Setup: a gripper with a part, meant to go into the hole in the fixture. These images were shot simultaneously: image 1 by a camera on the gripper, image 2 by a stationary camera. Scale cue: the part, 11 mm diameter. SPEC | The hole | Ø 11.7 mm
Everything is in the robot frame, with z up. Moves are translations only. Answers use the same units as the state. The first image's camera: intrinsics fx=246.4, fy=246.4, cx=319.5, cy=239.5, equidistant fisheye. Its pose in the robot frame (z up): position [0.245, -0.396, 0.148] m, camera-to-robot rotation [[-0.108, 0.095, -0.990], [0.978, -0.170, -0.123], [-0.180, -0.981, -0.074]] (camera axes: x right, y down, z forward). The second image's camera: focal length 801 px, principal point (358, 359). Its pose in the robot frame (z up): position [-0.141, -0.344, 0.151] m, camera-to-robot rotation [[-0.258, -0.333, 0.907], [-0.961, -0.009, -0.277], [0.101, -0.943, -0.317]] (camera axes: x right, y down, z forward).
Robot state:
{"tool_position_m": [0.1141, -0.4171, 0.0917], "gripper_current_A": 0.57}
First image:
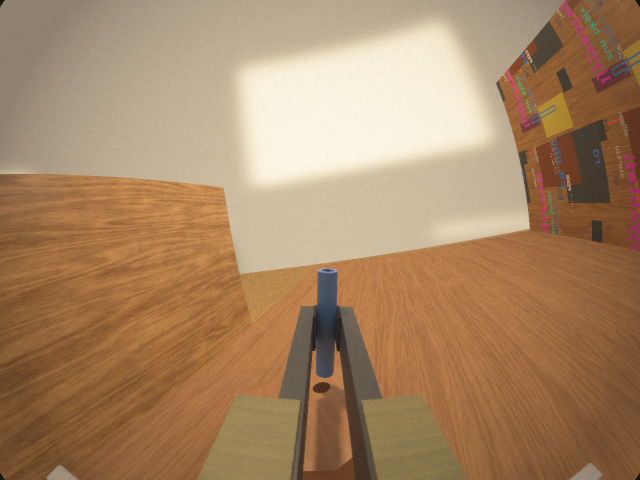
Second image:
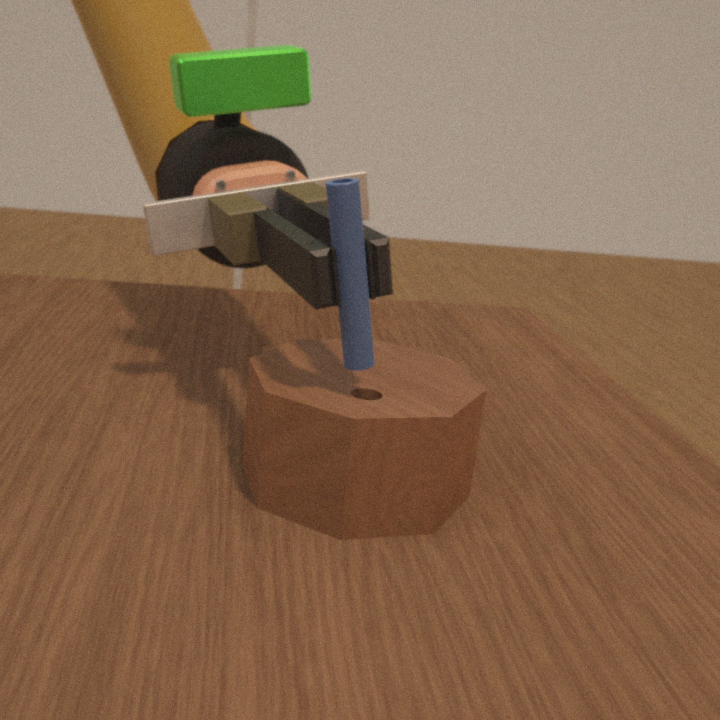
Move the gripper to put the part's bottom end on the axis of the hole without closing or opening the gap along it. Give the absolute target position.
[0.1145, -0.4211, 0.0917]

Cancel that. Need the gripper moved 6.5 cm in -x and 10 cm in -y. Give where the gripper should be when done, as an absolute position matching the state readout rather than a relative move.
[0.0491, -0.5171, 0.0917]
